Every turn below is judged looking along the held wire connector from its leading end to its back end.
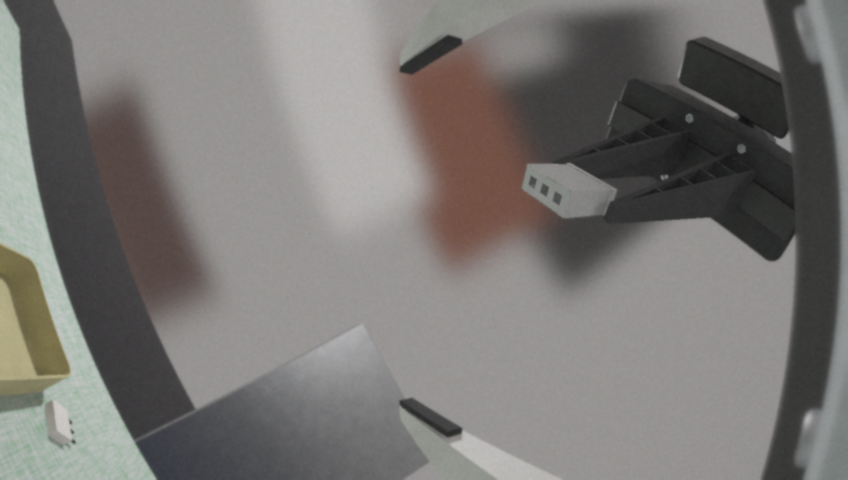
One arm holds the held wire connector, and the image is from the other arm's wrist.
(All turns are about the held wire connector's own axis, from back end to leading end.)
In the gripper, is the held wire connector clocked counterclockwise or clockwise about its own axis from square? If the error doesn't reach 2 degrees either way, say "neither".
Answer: Counterclockwise
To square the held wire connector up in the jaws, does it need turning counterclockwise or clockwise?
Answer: Clockwise
